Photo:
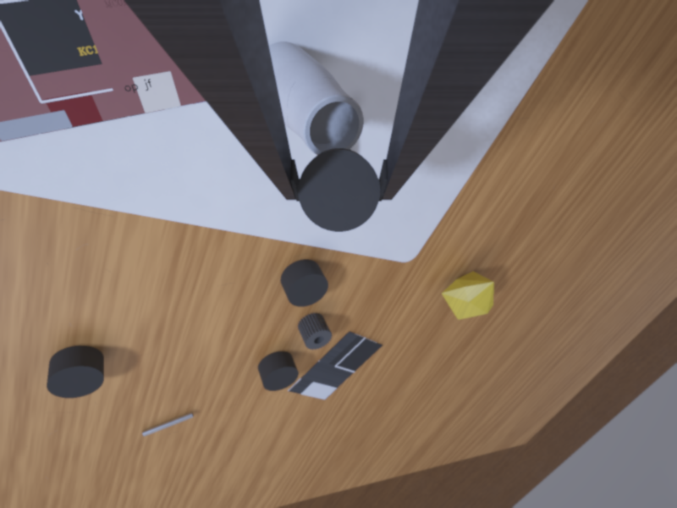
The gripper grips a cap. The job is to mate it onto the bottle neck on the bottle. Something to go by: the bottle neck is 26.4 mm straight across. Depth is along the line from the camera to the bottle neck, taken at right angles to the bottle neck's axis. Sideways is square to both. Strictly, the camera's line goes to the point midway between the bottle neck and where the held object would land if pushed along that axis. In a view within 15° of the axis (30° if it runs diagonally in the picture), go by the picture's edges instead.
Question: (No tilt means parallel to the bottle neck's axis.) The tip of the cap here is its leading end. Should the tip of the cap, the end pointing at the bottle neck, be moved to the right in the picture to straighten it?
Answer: No
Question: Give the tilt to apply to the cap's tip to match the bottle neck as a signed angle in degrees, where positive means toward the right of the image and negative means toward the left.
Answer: -2°
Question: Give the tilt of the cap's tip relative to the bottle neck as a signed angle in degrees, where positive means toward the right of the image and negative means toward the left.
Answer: +2°
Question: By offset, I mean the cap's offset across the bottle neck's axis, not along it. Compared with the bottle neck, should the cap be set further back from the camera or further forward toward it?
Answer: Further forward
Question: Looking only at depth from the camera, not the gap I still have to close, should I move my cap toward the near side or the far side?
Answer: Toward the near side.
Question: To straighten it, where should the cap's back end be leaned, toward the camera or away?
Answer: It should be leaned away from the camera.
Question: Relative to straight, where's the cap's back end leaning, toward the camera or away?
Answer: It's leaning toward the camera.
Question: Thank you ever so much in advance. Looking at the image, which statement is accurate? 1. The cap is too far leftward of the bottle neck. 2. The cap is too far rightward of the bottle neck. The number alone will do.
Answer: 1
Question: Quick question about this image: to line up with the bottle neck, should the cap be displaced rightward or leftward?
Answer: It should be displaced rightward.
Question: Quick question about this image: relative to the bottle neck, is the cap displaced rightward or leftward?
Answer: It's displaced leftward.
